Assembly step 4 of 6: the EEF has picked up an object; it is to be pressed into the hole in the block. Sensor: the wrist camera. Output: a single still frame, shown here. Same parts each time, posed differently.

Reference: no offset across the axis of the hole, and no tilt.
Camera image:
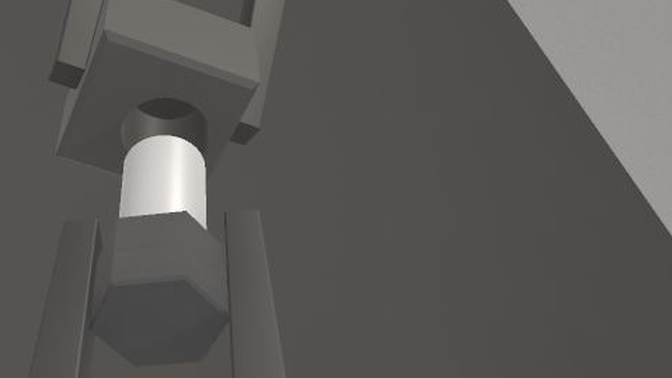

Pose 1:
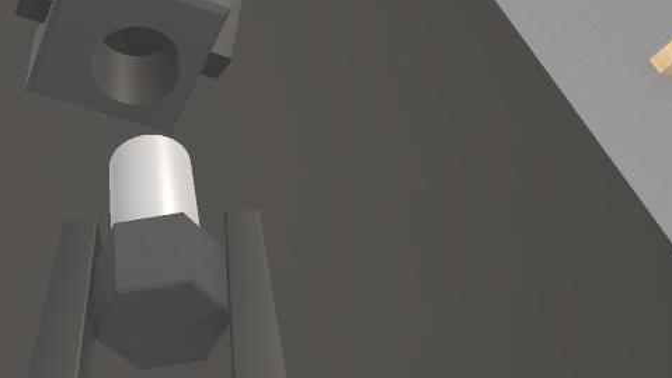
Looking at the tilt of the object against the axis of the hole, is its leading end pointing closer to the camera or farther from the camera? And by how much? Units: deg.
Closer, 1°
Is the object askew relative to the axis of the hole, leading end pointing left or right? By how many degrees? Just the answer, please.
Left, 3°
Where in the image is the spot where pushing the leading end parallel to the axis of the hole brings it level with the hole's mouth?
(148,116)
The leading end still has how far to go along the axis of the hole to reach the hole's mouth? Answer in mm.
16.5 mm

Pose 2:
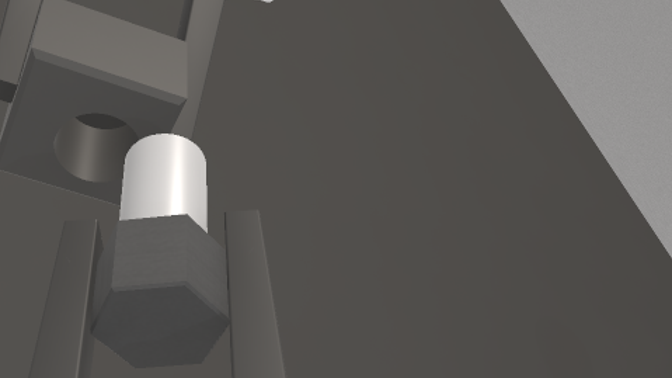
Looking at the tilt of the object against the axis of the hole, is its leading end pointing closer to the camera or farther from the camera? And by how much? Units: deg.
Closer, 1°
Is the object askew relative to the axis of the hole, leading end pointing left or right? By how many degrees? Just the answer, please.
0°
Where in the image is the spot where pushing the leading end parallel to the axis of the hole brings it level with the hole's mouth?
(166,128)
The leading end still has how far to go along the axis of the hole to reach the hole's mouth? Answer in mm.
11.2 mm

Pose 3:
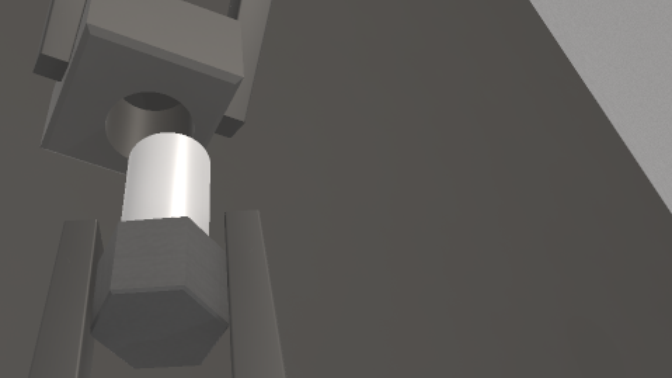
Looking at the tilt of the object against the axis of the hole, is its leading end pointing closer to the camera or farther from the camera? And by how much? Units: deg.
Closer, 2°
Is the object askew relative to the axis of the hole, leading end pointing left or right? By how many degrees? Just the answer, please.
Right, 1°
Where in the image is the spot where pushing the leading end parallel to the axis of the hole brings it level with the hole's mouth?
(171,128)
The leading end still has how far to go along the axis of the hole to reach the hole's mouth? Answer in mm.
10.8 mm

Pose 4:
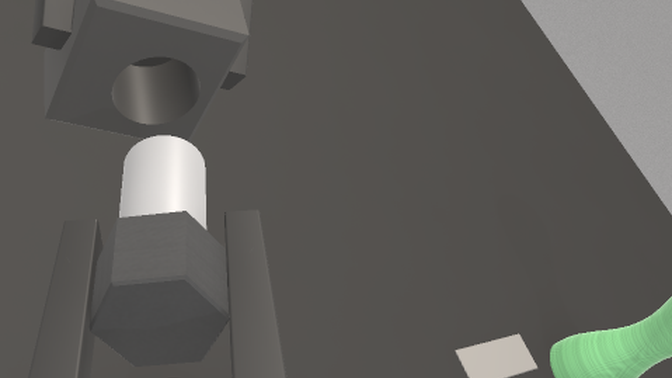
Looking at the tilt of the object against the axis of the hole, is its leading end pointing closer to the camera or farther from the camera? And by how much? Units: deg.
Farther, 9°
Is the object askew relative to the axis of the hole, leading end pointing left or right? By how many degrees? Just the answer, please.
Right, 6°
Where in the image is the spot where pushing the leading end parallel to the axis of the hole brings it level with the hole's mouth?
(156,107)
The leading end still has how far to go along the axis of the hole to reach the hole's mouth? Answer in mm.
17.2 mm

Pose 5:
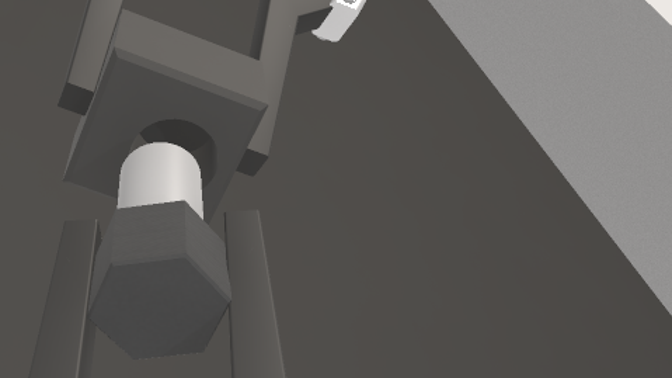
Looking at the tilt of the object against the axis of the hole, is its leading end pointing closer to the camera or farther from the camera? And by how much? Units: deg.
Closer, 1°
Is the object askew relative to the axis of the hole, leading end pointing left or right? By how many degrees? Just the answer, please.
Left, 2°
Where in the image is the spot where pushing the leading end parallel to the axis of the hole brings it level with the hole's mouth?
(161,159)
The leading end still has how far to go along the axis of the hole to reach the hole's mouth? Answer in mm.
6.3 mm

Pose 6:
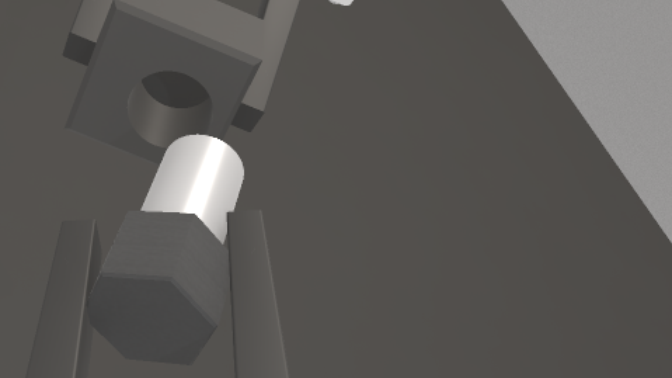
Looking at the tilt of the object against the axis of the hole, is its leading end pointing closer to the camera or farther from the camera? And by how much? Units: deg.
Closer, 9°
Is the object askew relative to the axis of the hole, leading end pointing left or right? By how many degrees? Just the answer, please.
Right, 7°
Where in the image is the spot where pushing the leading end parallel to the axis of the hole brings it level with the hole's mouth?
(211,123)
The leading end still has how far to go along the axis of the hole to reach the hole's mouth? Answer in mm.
17.7 mm

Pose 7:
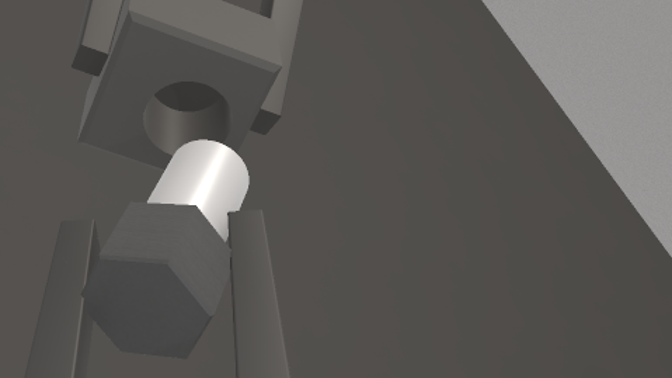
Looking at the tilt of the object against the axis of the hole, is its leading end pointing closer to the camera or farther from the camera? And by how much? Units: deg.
Farther, 2°
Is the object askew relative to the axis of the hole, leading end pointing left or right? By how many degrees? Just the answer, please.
Right, 16°
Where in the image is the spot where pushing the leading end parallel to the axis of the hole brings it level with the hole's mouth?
(210,136)
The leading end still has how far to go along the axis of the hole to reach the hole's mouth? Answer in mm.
13.7 mm
